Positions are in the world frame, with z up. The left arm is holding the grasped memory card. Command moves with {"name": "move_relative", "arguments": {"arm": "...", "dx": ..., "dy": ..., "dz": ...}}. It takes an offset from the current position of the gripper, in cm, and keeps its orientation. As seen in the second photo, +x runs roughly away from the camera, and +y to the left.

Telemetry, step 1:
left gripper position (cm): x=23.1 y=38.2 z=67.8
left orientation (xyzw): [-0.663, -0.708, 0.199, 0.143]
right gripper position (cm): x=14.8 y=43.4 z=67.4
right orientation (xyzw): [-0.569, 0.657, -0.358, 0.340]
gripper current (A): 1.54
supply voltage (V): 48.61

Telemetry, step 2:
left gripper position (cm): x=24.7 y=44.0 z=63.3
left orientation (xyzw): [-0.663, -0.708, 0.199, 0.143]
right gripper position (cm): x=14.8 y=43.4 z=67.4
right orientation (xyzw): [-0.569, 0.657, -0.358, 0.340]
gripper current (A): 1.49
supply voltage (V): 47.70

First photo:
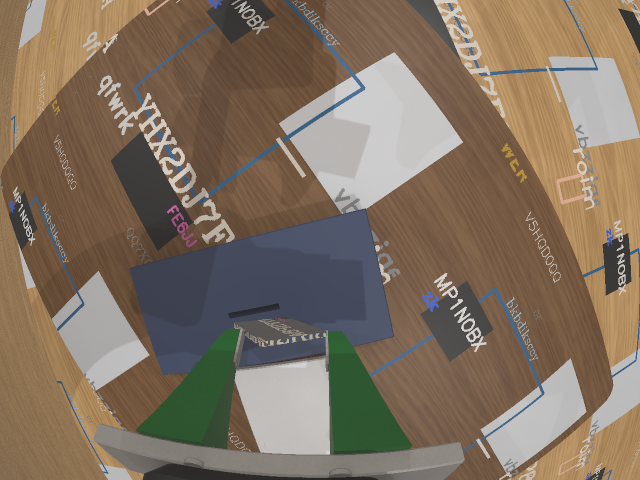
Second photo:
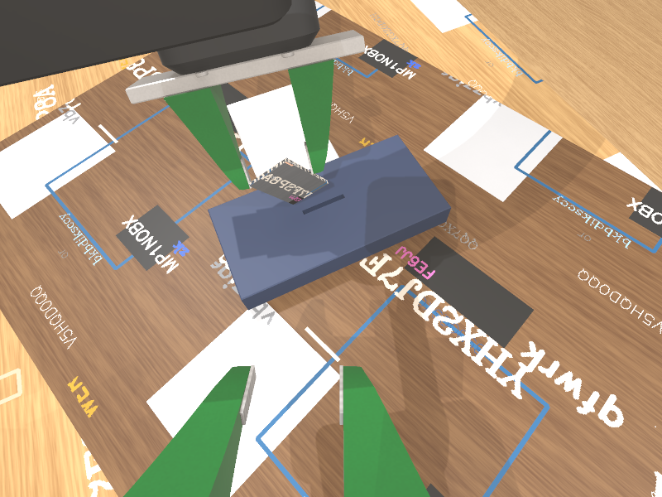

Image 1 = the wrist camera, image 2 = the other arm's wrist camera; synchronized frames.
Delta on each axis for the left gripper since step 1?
x=1.6 y=5.8 z=-4.5

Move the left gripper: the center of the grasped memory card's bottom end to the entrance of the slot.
{"name": "move_relative", "arguments": {"arm": "left", "dx": -0.1, "dy": -0.6, "dz": -1.0}}
